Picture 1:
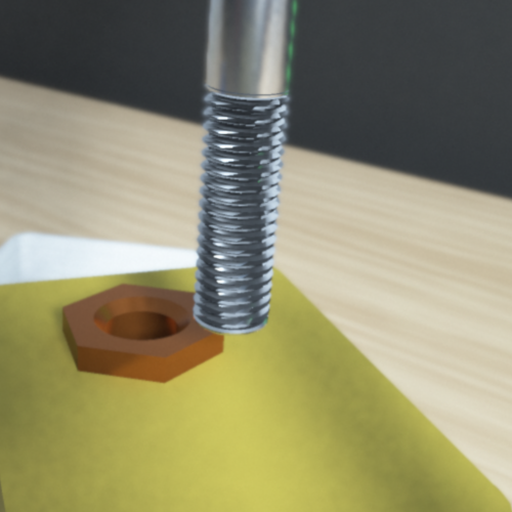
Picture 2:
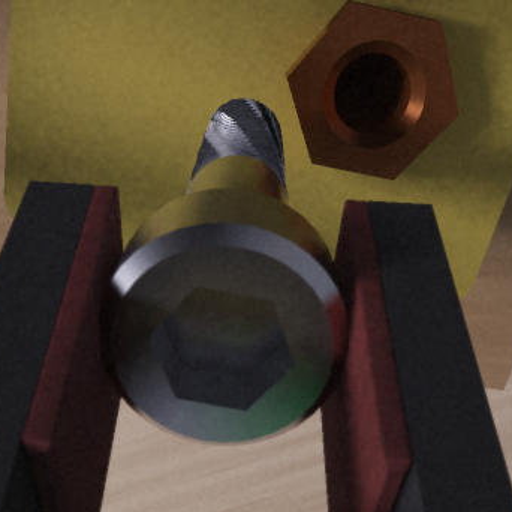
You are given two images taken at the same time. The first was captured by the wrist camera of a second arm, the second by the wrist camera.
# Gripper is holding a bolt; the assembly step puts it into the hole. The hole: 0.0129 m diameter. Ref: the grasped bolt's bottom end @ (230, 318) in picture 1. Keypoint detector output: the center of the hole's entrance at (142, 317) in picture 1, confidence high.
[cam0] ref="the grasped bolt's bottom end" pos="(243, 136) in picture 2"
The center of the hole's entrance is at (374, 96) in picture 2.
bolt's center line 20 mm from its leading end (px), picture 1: (239, 196)
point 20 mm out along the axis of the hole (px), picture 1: (144, 209)
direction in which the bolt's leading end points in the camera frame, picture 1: [-0.07, 0.92, 0.38]
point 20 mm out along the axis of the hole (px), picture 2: (396, 121)
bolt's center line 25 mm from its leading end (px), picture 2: (239, 180)
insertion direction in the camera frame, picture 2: [0.00, -0.49, 0.87]
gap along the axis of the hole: 8.6 mm
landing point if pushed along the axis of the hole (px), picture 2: (243, 124)
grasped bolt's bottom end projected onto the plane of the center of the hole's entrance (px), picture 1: (227, 367)
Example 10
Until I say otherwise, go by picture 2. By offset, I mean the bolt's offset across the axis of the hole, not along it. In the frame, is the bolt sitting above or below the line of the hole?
Below
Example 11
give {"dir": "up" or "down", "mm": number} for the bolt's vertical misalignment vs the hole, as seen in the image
{"dir": "down", "mm": 4.5}
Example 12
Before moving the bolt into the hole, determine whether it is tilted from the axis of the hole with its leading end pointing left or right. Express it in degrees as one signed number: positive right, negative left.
1
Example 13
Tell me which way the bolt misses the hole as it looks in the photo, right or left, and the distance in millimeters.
Left, 21.4 millimeters
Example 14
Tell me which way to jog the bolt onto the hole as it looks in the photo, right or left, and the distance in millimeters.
Right, 21.4 millimeters
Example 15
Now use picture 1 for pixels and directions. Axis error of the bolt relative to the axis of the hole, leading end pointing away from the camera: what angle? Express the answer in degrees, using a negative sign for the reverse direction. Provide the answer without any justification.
1
